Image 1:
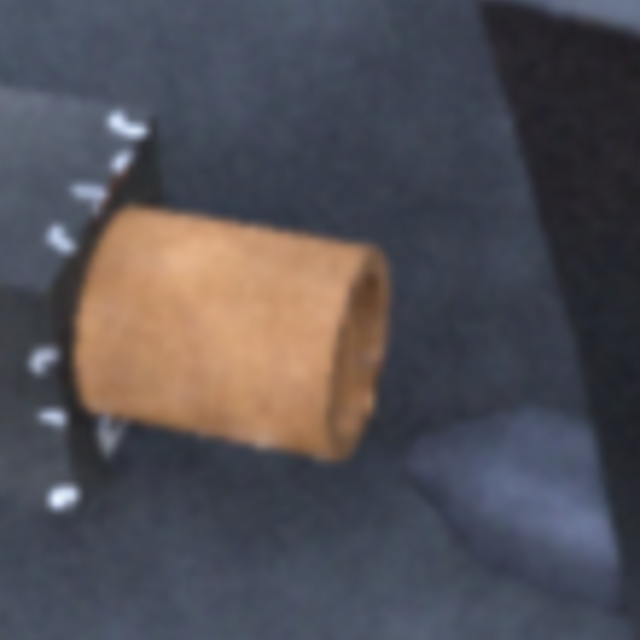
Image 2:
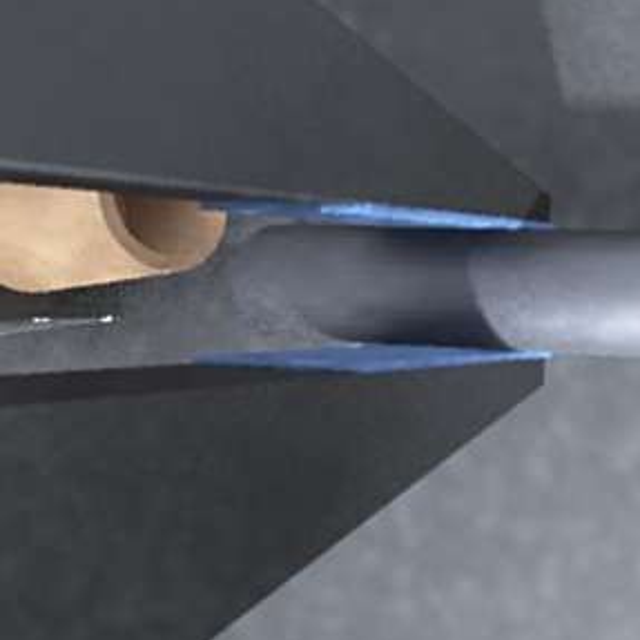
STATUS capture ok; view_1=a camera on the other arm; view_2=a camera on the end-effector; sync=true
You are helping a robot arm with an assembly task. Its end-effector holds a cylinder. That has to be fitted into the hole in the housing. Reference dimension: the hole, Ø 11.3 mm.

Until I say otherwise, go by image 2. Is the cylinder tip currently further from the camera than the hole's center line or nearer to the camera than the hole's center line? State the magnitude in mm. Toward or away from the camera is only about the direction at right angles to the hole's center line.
Nearer, 1.9 mm

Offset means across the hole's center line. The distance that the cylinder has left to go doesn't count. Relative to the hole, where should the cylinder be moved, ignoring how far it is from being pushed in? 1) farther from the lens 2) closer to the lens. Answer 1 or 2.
1

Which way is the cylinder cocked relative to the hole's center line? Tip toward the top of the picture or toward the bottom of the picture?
Up

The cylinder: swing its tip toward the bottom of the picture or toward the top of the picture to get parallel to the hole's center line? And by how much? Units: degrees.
Down, 8.1°
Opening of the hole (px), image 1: (359, 354)
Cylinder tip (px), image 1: (414, 458)
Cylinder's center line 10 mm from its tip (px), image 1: (559, 504)
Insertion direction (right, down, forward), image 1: [-0.95, -0.16, 0.28]
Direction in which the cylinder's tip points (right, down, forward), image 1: [-0.89, -0.25, 0.37]
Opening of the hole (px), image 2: (165, 198)
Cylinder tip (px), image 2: (221, 280)
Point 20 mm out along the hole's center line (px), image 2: (333, 169)
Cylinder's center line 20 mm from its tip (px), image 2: (399, 285)
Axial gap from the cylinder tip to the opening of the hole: 6.4 mm
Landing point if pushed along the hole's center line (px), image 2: (168, 287)
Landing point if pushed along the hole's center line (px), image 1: (319, 439)
